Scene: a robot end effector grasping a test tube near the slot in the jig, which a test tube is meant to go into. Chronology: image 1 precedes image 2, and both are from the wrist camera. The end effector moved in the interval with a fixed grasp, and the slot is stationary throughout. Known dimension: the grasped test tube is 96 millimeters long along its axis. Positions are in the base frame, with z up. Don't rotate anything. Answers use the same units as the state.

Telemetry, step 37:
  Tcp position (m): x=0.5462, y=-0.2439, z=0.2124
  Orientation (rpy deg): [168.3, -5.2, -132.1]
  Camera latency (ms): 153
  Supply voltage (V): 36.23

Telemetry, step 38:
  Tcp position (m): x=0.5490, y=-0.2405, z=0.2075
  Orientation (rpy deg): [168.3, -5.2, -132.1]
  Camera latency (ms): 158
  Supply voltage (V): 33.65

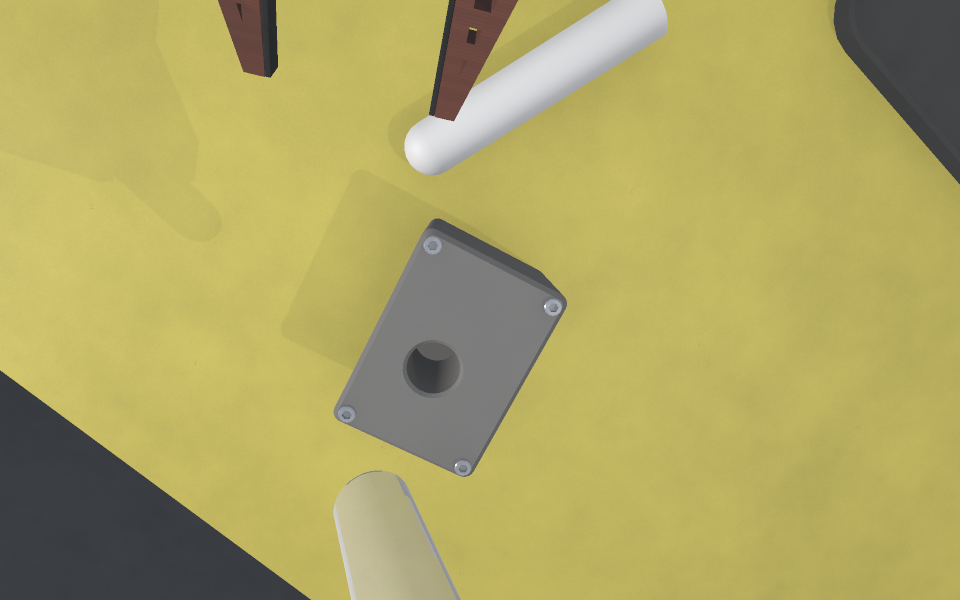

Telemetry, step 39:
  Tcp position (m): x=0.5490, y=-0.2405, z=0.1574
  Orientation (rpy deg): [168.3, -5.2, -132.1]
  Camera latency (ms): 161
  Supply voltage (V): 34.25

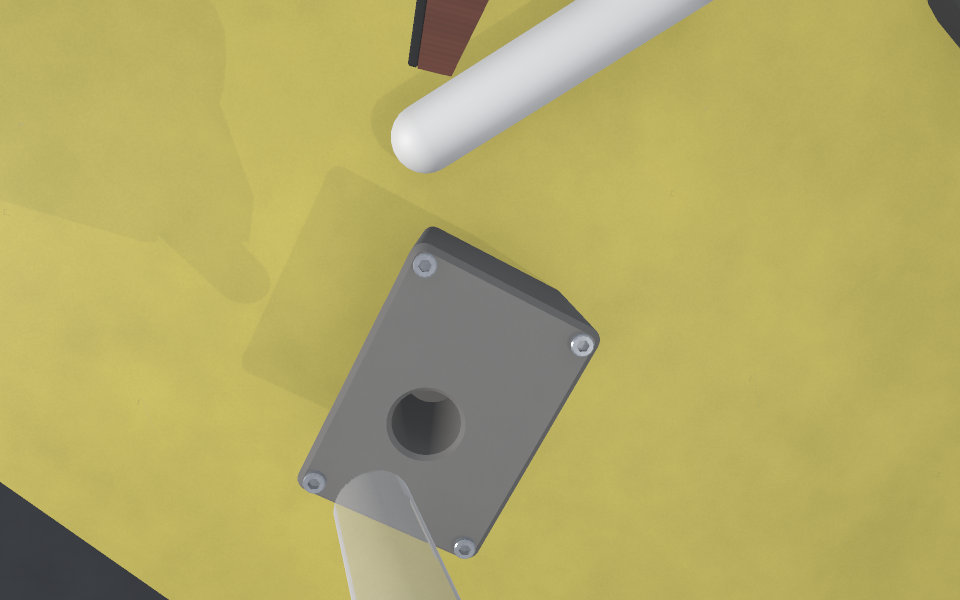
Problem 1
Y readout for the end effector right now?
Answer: -0.2405 m
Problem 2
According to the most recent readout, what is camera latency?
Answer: 161 ms
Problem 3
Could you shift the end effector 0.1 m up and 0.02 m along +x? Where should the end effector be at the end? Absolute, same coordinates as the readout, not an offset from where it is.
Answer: x=0.5690, y=-0.2405, z=0.2574
